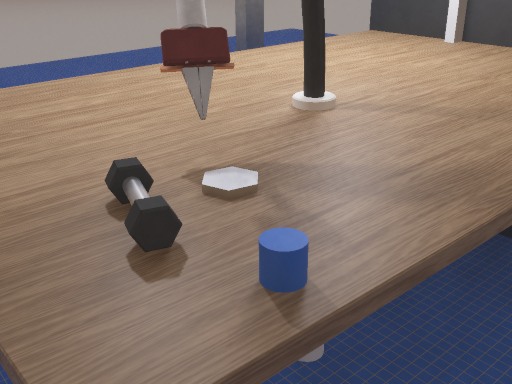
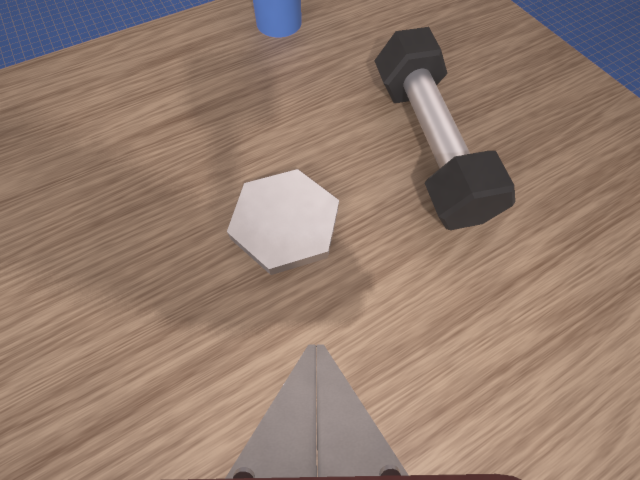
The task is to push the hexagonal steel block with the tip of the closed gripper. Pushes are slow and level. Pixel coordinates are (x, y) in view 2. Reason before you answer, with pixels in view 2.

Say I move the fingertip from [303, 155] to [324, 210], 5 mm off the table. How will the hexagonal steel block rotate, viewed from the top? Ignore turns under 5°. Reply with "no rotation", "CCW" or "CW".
Center of mass: [284, 219]
Looking along the push, its line passes 32 mm left of the center of mass.
Pushing on the left turns it clockwise.
Answer: CW
